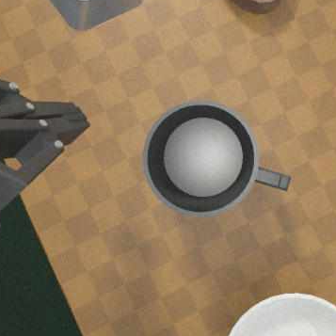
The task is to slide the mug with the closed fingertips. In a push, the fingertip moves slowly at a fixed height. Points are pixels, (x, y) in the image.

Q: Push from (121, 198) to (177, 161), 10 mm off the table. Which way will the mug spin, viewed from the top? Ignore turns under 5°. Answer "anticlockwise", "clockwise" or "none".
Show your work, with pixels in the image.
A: In the image, it goes mostly right.
The center of mass is at (208, 159).
The push's line passes above the center of mass.
Pushing right, above the center of mass, turns it clockwise.
Answer: clockwise
